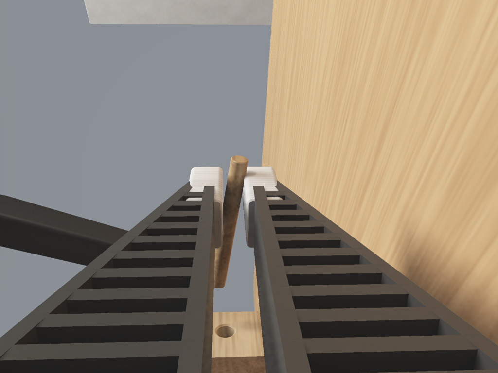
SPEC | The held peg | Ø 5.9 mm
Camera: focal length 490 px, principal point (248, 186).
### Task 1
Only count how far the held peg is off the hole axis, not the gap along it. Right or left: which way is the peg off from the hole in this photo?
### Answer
It's off to the left.
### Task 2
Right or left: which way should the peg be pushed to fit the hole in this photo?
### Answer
It should be pushed to the right.
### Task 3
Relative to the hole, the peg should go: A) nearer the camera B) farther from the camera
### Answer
A
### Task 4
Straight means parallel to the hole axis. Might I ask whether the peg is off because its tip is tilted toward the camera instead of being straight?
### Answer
No
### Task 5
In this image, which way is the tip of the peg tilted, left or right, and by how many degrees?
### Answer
Left, 9 degrees
